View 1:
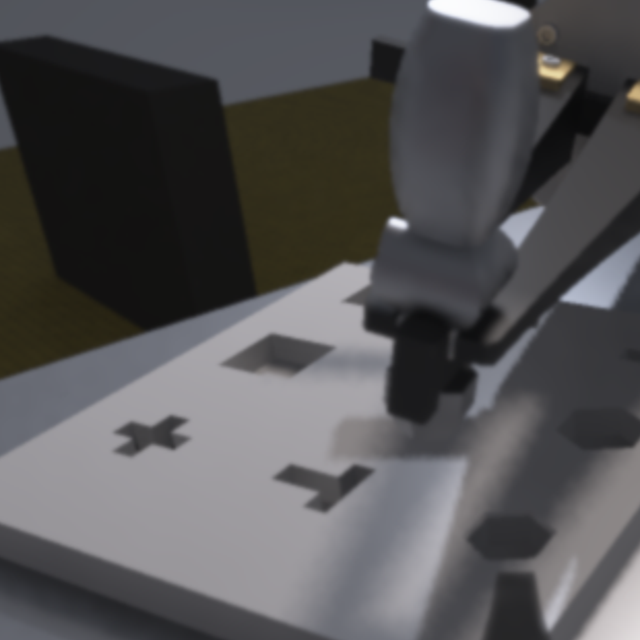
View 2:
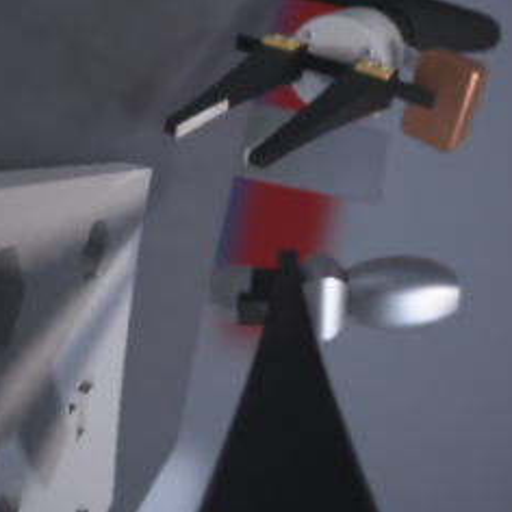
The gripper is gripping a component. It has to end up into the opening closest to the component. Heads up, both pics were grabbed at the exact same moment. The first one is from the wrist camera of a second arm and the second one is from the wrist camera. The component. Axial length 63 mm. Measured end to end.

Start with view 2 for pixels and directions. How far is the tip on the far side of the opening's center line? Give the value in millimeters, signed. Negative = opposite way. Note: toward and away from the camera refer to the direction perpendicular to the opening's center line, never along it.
14.9
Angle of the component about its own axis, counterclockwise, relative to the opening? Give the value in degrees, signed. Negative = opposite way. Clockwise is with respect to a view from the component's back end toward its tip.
9
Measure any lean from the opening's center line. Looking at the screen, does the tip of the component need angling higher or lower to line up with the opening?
Higher
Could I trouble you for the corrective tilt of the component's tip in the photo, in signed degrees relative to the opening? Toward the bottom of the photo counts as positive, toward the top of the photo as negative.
-11°
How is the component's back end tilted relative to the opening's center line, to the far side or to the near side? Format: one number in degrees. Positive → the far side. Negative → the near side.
-4
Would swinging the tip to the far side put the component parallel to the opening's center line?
no
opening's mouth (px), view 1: (509, 534)
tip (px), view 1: (426, 424)
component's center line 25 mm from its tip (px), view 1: (443, 288)
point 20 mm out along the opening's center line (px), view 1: (506, 443)
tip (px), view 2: (212, 294)
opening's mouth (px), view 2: (96, 251)
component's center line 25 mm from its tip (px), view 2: (308, 294)
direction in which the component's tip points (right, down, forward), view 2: [-1.00, 0.00, 0.00]
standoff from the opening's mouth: 28.4 mm
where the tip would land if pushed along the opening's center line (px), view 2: (110, 269)
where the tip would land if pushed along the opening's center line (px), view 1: (438, 561)
